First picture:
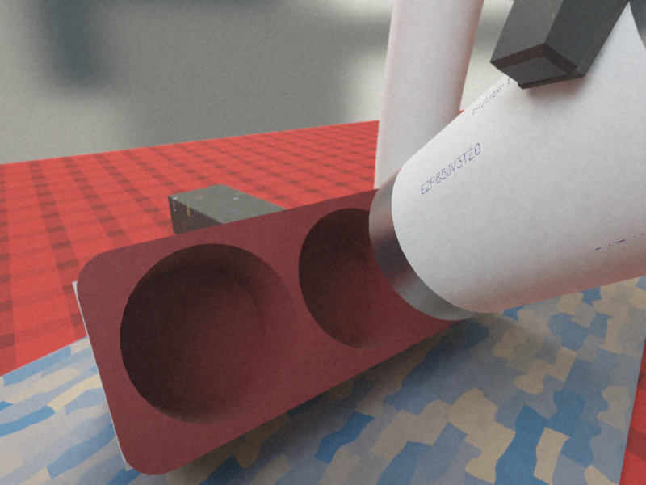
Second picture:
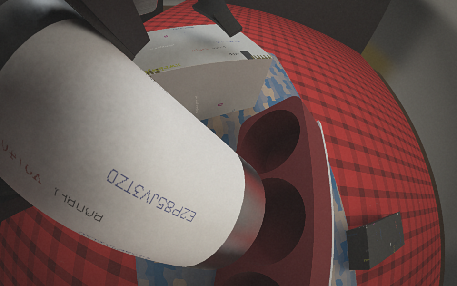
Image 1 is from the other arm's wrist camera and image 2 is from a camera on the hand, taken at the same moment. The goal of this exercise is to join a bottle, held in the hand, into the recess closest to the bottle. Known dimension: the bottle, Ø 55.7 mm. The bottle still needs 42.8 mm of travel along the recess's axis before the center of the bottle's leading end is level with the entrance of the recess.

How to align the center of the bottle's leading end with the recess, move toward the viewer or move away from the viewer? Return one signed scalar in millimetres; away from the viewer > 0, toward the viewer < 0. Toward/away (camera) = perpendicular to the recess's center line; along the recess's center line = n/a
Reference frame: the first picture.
-4

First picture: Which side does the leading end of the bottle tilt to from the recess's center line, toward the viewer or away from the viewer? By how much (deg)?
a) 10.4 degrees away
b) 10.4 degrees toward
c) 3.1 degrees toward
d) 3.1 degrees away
d

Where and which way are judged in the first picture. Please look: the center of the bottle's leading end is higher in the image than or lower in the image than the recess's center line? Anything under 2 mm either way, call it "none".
Higher

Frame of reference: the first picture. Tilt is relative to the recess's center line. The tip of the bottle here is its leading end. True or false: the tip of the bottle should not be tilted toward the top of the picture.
False
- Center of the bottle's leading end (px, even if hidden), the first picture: (436, 241)
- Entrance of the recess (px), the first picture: (362, 275)
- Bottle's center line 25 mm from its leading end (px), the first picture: (487, 214)
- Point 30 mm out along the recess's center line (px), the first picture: (407, 261)
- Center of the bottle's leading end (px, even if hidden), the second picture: (214, 212)
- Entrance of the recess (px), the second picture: (262, 220)
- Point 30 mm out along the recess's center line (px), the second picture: (230, 210)
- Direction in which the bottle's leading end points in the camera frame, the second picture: [0.62, 0.55, 0.55]
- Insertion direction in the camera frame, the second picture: [0.71, 0.48, 0.52]
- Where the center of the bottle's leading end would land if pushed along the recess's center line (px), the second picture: (265, 226)
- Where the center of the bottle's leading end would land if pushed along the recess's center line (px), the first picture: (368, 265)
